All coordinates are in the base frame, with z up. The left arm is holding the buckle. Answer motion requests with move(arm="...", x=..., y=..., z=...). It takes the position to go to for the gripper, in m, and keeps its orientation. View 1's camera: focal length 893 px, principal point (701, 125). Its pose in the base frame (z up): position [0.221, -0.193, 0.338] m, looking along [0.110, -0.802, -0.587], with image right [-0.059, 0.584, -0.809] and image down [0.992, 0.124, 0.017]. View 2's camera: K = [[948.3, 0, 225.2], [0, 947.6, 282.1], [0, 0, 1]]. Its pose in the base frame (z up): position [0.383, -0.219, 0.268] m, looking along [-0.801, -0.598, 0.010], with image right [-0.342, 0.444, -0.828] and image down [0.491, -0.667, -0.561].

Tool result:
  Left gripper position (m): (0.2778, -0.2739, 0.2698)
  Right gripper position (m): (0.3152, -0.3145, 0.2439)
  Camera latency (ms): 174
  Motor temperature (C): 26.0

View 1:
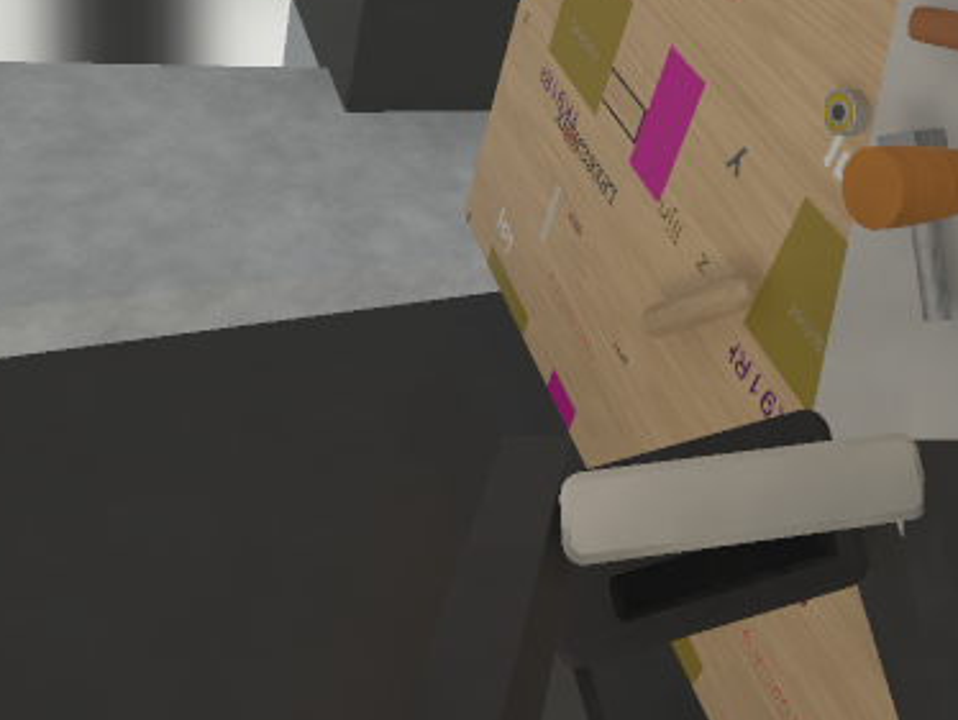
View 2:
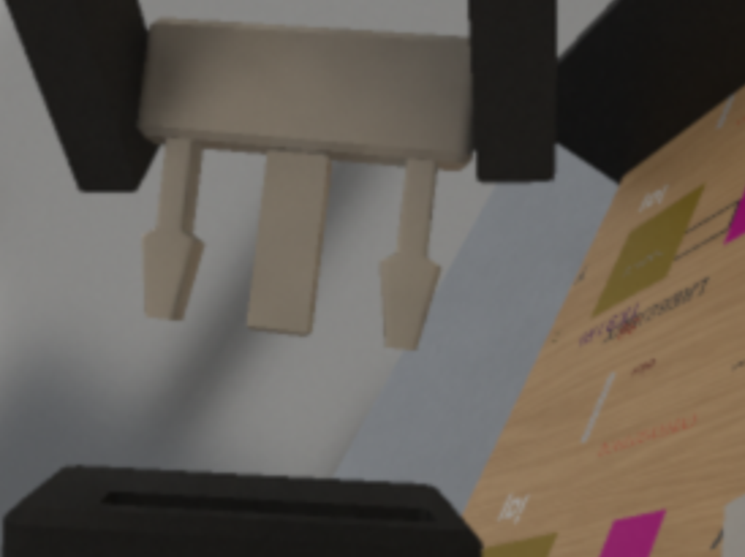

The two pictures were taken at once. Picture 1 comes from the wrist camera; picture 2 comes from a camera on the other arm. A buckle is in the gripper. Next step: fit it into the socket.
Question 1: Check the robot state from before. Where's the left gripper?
(0.2778, -0.2739, 0.2698)
